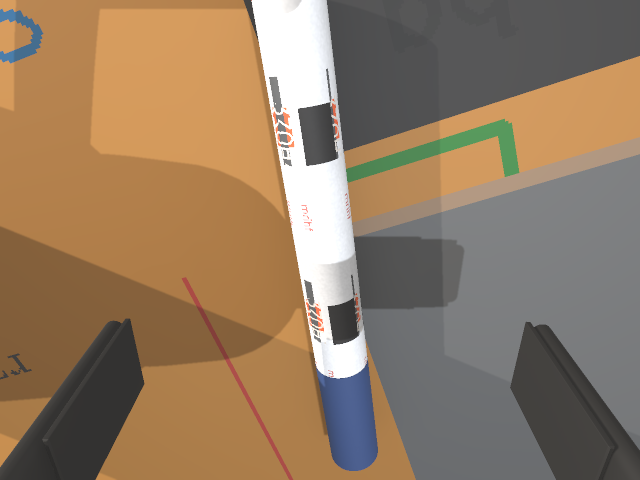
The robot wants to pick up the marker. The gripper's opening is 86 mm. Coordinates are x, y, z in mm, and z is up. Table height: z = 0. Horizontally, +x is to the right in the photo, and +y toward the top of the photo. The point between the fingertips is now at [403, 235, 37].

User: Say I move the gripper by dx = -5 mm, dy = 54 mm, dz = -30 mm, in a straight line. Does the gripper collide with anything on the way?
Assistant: No.

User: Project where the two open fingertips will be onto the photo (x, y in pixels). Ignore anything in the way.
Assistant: [126, 89] and [492, 89]

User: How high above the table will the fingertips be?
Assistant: 7 mm
